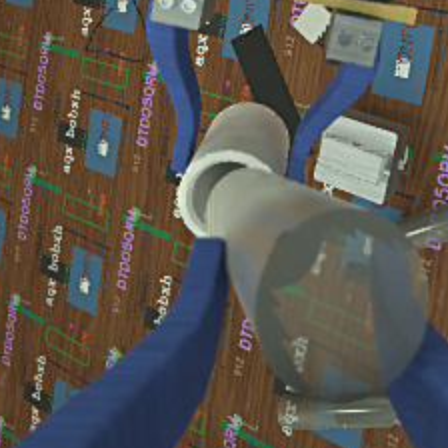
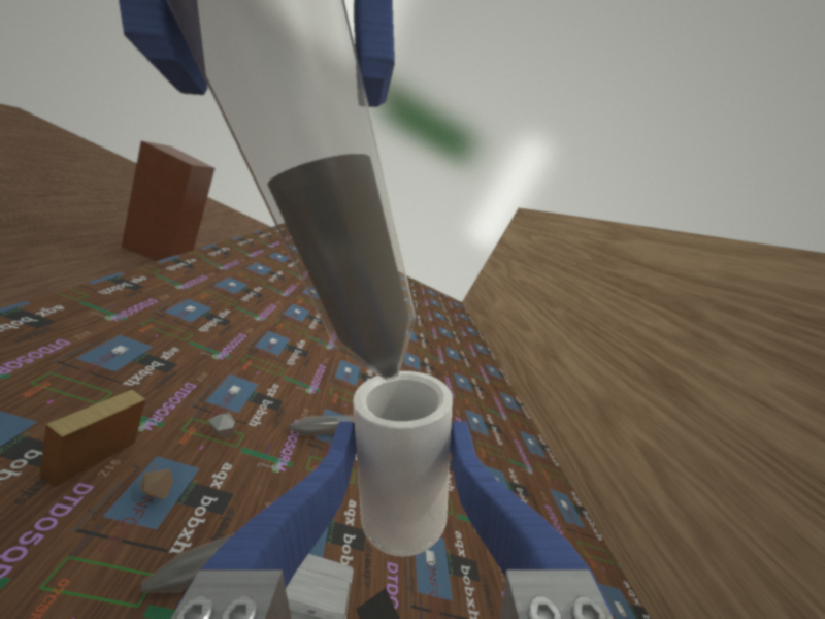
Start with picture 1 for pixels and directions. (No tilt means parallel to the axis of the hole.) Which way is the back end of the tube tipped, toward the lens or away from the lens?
Toward the lens
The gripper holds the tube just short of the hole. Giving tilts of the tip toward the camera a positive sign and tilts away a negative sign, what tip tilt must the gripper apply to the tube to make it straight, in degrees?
+23°
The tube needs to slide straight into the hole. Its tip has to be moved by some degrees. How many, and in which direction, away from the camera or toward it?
23 degrees, toward the camera.
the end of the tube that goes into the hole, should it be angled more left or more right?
right
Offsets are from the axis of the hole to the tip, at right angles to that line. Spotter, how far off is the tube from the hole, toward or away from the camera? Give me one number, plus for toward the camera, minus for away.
+7.0 mm
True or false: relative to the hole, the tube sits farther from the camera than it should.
False
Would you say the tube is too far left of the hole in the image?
No
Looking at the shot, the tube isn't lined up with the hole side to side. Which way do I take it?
Left
